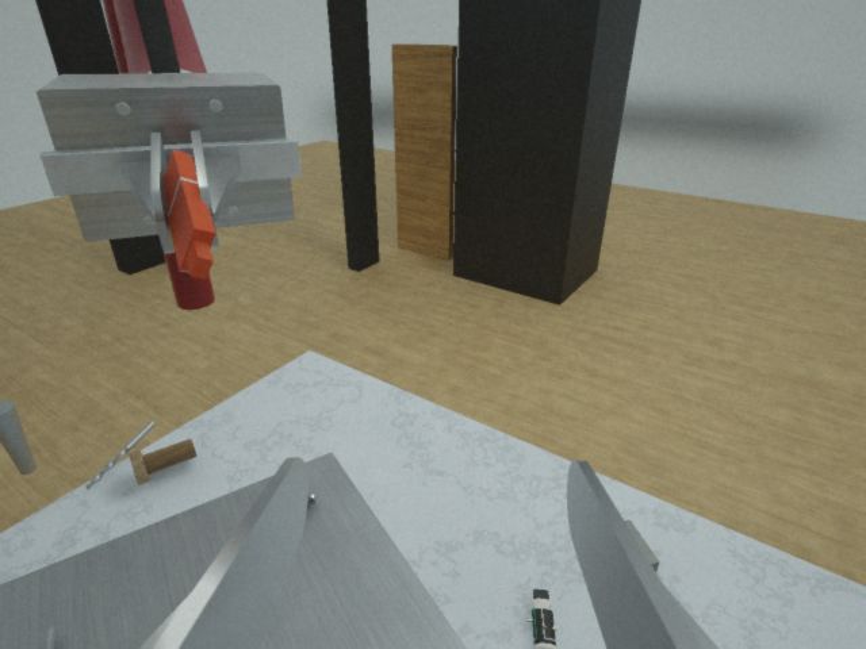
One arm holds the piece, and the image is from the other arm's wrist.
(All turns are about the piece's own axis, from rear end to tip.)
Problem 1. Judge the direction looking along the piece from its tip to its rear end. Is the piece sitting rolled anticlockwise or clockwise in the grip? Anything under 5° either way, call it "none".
Clockwise
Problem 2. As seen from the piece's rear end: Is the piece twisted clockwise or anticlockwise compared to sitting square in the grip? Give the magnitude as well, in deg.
Anticlockwise, 26°
